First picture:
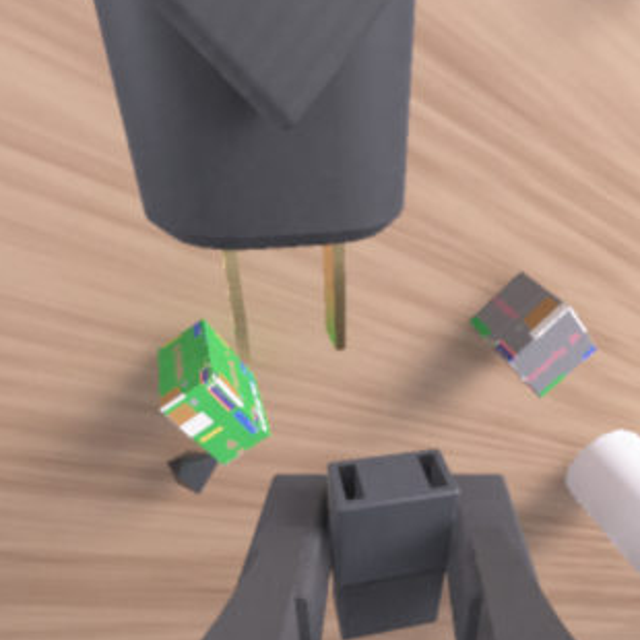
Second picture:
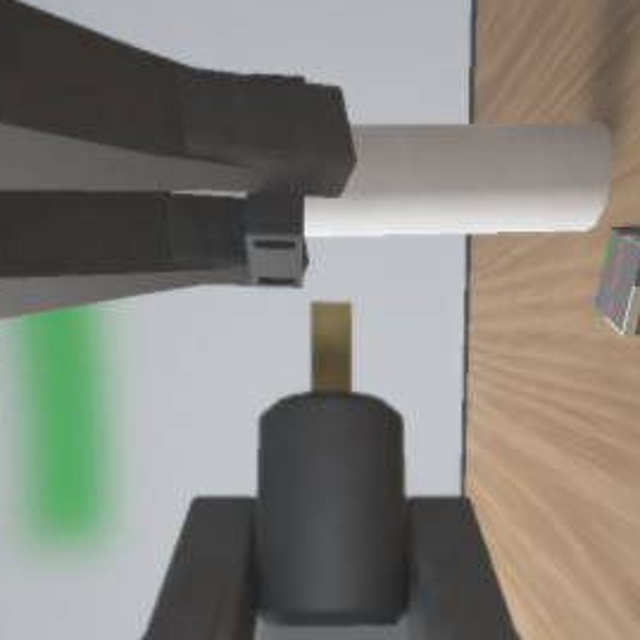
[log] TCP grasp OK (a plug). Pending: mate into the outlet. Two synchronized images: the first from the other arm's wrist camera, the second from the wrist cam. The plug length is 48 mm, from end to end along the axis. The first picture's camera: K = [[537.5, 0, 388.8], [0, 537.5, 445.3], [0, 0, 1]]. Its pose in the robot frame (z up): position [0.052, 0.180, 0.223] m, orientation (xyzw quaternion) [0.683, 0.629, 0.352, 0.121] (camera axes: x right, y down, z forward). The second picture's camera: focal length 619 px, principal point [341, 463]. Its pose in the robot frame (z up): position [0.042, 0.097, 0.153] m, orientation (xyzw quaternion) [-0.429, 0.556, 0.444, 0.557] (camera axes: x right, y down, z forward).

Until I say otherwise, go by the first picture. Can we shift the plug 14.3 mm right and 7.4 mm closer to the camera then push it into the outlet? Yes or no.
No. Roll the plug 3° clockwise, as seen from its back end. Then make that move, and push it straight in.

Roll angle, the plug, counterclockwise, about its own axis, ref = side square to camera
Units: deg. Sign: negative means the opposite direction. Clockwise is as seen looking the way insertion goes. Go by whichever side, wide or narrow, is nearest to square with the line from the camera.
+7
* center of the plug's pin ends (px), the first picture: [290, 346]
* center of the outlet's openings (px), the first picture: [392, 475]
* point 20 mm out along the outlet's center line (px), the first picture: [399, 360]
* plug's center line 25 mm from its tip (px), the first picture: [273, 142]
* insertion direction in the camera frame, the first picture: [-0.04, 0.77, 0.64]
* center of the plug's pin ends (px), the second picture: [331, 321]
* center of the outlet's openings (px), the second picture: [276, 264]
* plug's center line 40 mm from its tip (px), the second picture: [331, 567]
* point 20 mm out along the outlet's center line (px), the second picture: [274, 362]
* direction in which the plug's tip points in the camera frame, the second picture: [-0.01, -0.97, 0.24]
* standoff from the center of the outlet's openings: 17.9 mm
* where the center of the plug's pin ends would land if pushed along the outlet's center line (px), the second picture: [330, 225]
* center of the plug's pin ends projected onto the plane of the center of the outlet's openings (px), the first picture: [299, 446]
